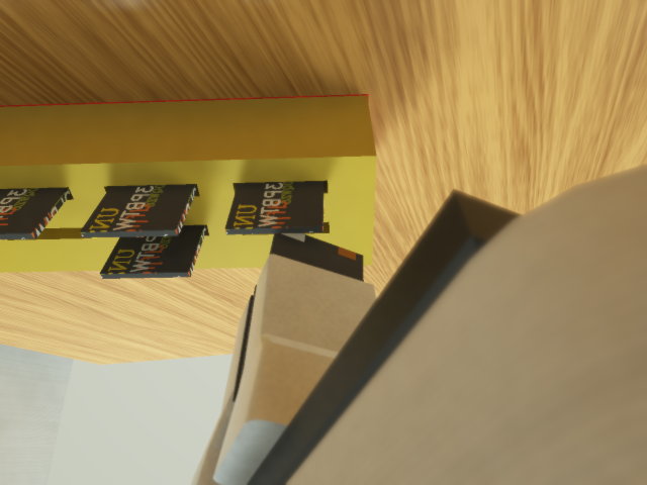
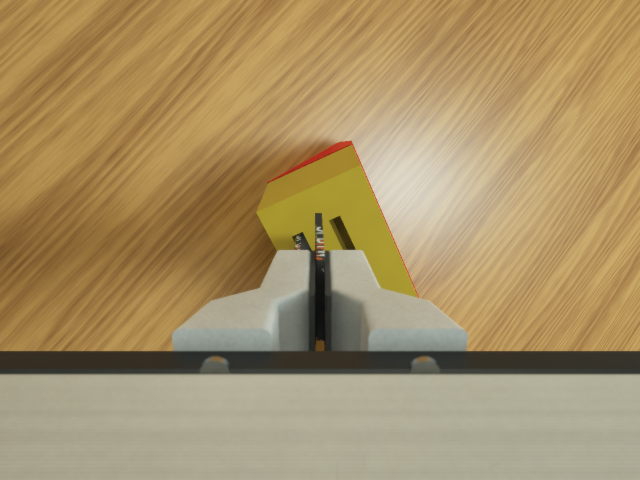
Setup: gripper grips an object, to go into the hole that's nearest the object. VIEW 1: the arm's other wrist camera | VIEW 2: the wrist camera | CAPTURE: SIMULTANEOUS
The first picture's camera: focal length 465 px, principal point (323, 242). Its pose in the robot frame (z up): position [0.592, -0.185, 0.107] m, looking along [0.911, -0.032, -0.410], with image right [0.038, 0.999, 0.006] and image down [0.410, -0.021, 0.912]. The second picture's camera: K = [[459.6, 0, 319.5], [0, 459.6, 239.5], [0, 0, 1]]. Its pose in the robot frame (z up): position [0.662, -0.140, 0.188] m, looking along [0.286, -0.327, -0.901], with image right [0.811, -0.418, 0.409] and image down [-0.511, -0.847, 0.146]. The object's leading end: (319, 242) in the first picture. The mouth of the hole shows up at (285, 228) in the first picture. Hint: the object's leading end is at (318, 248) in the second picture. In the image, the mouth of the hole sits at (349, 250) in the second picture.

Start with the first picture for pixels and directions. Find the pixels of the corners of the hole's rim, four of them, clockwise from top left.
(240, 224), (329, 222), (329, 233), (242, 235)
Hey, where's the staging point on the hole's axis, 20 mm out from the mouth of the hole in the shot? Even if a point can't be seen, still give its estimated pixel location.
(279, 275)
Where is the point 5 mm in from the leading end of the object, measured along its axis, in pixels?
(318, 254)
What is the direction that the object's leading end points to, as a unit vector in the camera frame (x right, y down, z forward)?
[0.06, -0.63, 0.78]
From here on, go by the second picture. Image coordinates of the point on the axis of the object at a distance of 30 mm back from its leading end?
(320, 297)
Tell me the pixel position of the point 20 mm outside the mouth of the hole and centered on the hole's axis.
(353, 274)
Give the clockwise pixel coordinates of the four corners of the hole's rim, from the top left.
(328, 220), (339, 215), (369, 278), (358, 282)
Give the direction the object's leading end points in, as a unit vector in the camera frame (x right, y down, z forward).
[-0.02, -0.40, 0.92]
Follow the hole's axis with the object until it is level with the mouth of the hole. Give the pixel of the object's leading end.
(318, 231)
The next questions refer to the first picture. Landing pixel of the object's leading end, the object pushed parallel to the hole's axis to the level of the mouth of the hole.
(320, 208)
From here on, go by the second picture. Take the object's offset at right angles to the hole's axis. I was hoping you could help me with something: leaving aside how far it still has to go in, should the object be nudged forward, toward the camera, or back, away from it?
back
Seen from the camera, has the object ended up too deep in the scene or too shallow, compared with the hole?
Too shallow
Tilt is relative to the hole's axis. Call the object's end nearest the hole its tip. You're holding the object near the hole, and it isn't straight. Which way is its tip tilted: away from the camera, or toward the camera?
toward
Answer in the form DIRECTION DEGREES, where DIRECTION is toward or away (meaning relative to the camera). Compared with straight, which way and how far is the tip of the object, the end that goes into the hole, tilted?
toward 2.6
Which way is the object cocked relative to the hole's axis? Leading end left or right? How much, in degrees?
Left, 0.6°
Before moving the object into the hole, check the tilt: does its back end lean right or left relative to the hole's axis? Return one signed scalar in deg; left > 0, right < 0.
-0.6
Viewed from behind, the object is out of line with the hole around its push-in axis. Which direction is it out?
Clockwise
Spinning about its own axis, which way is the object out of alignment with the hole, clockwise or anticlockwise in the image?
It's out clockwise.
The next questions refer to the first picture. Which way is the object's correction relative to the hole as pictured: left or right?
Left
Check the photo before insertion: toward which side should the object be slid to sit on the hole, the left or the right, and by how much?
The left, 9.8 mm
